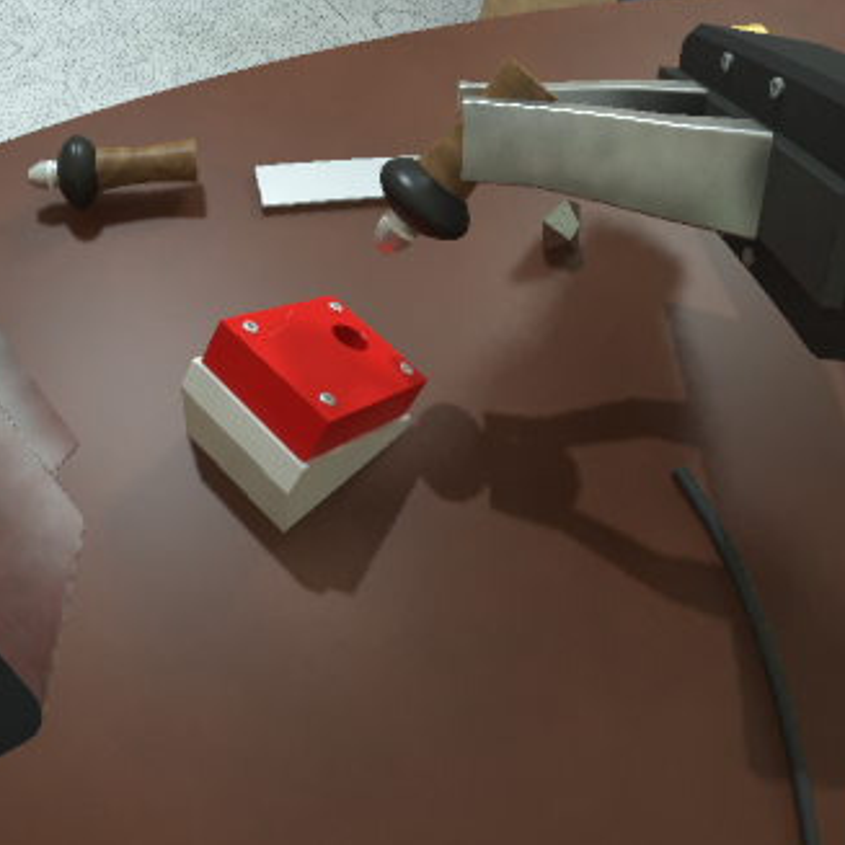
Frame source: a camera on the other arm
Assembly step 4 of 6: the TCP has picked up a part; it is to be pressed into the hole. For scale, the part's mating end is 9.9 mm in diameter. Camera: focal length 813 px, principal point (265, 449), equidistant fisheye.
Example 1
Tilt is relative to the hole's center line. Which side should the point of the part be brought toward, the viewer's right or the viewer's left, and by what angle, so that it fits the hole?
The viewer's right, 11°
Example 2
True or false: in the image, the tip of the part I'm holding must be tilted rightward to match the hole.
True
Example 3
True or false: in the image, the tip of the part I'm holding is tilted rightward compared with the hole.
False
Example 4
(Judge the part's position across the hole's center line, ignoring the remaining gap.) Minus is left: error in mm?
-4.9 mm
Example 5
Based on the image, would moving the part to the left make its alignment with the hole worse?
Yes
